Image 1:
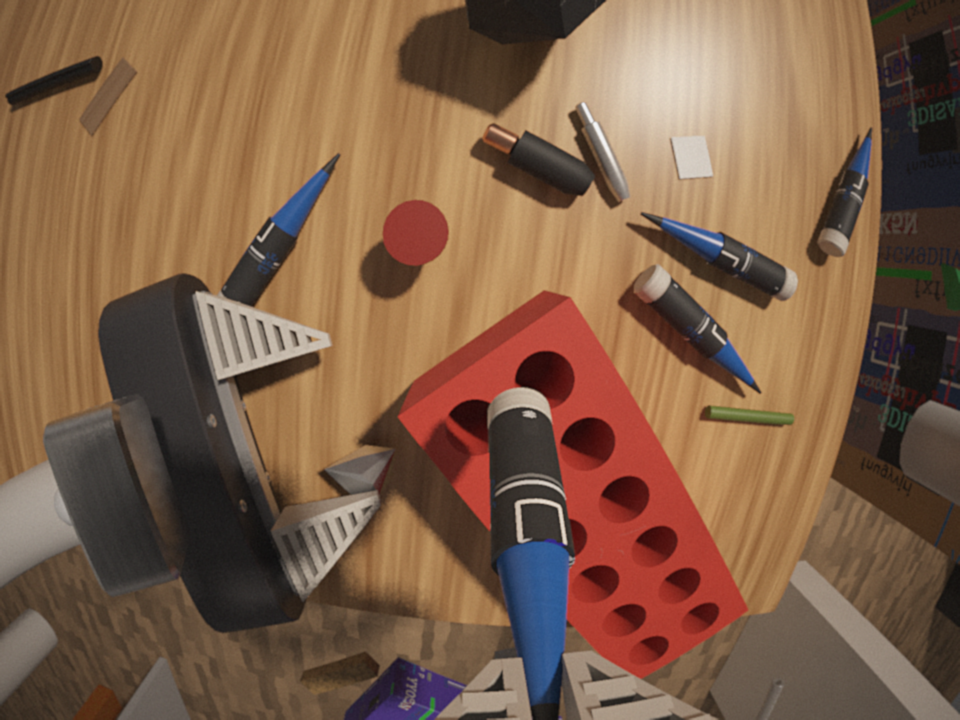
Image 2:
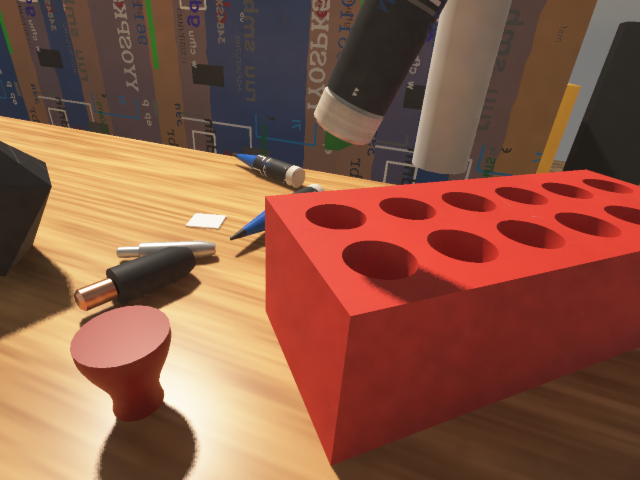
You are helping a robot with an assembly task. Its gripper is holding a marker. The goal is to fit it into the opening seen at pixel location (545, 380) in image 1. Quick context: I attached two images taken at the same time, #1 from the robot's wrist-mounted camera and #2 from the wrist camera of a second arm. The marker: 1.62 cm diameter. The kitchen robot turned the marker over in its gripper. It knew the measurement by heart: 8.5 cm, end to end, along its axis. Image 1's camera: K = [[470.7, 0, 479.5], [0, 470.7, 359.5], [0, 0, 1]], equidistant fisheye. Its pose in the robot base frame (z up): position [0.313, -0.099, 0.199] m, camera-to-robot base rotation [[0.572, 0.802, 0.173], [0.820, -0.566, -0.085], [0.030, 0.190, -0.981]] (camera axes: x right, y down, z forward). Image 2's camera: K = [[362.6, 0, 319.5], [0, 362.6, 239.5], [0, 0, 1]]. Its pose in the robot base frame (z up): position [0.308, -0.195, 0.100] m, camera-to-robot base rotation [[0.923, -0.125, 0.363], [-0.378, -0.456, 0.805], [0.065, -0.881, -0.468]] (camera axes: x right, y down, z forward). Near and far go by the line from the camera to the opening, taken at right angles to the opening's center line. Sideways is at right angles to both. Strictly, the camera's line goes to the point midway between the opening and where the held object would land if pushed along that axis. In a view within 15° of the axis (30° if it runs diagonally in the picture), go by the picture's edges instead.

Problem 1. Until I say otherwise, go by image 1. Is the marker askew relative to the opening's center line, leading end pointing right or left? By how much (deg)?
right, 12°
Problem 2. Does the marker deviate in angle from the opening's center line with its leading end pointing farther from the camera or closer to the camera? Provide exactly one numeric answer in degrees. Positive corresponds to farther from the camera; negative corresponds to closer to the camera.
-18
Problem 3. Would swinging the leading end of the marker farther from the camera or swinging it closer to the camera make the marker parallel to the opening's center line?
farther
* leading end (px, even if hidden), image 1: (518, 410)
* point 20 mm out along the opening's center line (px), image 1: (556, 397)
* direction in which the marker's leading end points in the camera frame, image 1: [0.00, -0.54, 0.84]
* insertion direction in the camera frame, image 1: [-0.03, -0.19, 0.98]
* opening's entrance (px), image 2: (336, 215)
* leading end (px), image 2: (341, 130)
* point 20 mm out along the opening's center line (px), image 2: (341, 154)
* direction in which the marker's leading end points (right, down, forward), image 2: [-0.41, 0.75, 0.52]
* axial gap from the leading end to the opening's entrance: 29 mm
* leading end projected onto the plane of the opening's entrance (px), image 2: (331, 231)
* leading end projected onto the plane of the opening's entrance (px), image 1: (508, 383)
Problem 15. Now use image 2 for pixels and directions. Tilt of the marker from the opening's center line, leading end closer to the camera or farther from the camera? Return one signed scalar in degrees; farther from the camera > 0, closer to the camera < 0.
5
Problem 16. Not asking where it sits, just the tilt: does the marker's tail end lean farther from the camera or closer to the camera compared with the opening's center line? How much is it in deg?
closer, 5°
